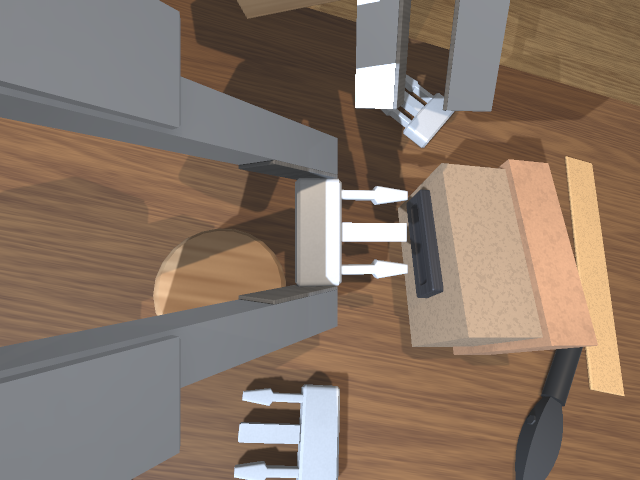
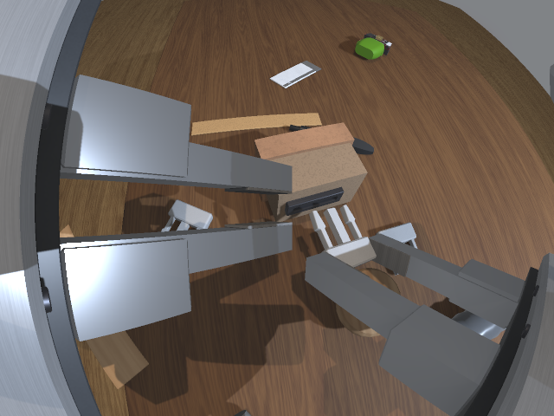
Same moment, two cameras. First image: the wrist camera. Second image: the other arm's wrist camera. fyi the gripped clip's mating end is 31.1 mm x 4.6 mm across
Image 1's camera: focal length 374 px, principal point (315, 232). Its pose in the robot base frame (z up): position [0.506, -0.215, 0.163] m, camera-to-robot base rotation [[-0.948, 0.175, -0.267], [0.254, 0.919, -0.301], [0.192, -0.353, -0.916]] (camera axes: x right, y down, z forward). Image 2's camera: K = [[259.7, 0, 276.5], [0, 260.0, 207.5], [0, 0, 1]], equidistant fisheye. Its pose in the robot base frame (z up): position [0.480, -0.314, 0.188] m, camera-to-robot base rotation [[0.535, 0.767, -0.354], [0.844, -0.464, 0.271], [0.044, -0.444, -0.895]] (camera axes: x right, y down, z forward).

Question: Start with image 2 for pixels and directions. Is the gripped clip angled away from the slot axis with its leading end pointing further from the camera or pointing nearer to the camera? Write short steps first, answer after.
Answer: If it were straight, the gripped clip would be seen about 70° from end-on
It's seen about 73° from end-on
Its rear end leans 73 - 70 = 3° further from the camera, so its leading end points nearer to the camera
Answer: nearer
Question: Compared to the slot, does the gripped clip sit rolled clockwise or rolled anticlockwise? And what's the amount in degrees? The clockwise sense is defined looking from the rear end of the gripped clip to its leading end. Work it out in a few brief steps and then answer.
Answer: Across its leading end, its midline runs from (310, 213) to (344, 206)
Matched to the slot, that would run from (307, 216) to (348, 202)
So it's rolled about 21° clockwise
Answer: 21° clockwise
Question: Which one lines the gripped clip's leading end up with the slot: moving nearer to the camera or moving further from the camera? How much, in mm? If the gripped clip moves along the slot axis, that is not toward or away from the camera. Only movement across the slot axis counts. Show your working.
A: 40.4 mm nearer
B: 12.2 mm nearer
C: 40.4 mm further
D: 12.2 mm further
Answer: Image 2: leading end at (328, 209), slot at (315, 204)
Image 1: leading end at (404, 232), slot at (418, 243)
Let g be the gap along the axis, d the offset away from image 2's camera, and s the offset to the right in image 2
s ≈ 6.1 mm
In image 2 it looks 6.2 mm out along the axis: 0.93 g + 0.37 d - 0.01 s = 6.2
In image 1 it looks -3.5 mm across the axis (down is positive): 0.66 d + 0.75 s = -3.5
Solving: g = 11.6 mm, d = -12.2 mm
Answer: D
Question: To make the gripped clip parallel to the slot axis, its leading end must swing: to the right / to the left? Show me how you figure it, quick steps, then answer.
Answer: Leading end at (328, 209)
30 mm back along its center line: (349, 254)
If it were straight, that would be at (348, 255)
The difference has a component of 1.5 px to the right
At about 1.75 px/mm, that's 1.5 / 1.75 = 0.9 mm
Its rear end leans asin(0.9 / 30) = 2° that way, so its leading end points to the left
Answer: right
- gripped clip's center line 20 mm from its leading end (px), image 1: (348, 232)
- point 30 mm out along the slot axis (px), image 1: (342, 239)
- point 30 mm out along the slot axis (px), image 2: (333, 245)
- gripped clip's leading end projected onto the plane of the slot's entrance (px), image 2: (321, 193)
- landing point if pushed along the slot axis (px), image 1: (435, 234)
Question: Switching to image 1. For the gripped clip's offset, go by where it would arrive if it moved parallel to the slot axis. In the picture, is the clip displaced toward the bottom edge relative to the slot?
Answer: No
